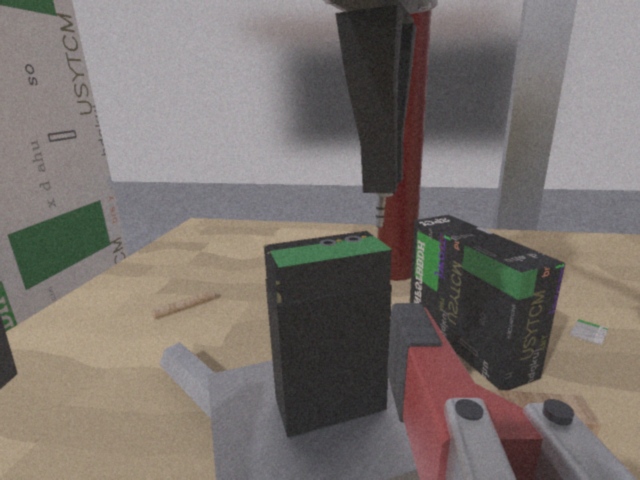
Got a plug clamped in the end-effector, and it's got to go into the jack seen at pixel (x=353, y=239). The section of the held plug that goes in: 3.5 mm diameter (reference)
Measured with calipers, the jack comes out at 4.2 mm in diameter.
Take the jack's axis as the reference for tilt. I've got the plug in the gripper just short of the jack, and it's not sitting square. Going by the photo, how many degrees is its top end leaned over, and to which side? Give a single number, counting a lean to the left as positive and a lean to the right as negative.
-4°

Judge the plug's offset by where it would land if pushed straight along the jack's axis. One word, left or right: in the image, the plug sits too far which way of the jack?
right

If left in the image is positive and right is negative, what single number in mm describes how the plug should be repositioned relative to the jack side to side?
+10.5 mm

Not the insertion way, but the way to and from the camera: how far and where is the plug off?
1.8 mm too close to the camera

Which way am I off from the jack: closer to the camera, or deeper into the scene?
Closer to the camera.

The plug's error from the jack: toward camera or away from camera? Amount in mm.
Toward camera, 1.8 mm.
